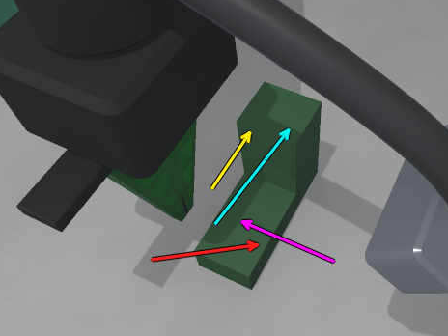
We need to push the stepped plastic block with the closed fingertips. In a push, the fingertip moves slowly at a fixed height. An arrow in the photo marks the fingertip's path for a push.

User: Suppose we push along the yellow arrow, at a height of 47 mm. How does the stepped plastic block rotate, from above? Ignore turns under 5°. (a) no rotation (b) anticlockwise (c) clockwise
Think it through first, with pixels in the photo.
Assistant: The push goes from (212, 188) to (249, 133).
In the photo, it goes mostly up.
The center of mass is at (269, 176). Projected to the push's height, it's at (267, 150).
The push's line passes left of the center of mass.
Pushing up, left of the center of mass, turns it clockwise.
Answer: c
